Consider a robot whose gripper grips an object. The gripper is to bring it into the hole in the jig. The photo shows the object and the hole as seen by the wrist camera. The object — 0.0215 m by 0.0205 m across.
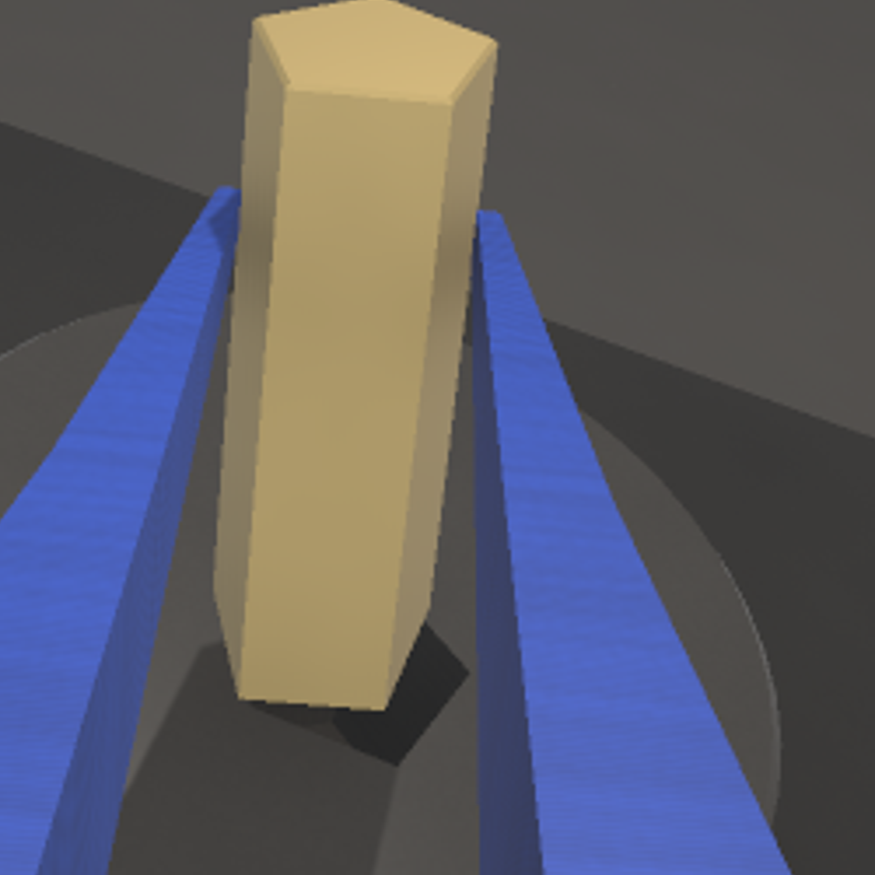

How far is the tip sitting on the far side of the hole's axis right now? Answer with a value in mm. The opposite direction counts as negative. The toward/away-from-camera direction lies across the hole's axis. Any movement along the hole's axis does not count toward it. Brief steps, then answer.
Tip at (318, 629), hole at (350, 656)
Gap along the axis ≈ 6.2 mm
Pushed straight in, it lands at (303, 678)
Its miss has a component of 37.4 px towards the camera
Scale that way ≈ 7.91 px/mm
Offset = 37.4 / 7.91 = 4.7 mm
Answer: -4.7

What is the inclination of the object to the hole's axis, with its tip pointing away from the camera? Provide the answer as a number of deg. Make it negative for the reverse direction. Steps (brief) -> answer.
If it were straight, the object would be seen about 47° from end-on
It's seen about 45° from end-on
Its upper end leans 47 - 45 = 2° towards the camera, so its tip points away from the camera
Answer: 2

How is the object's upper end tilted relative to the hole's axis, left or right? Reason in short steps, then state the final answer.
Tip at (318, 629)
50 mm back along its center line: (362, 171)
If it were straight, that would be at (455, 182)
The difference has a component of 91.8 px left
At about 11.42 px/mm, that's 91.8 / 11.42 = 8.0 mm
Its upper end leans asin(8.0 / 50) = 9° that way, so its tip points right
Answer: Left

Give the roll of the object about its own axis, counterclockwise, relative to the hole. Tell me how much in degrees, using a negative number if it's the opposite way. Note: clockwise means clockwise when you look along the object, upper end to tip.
12
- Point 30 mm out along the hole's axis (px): (428, 411)
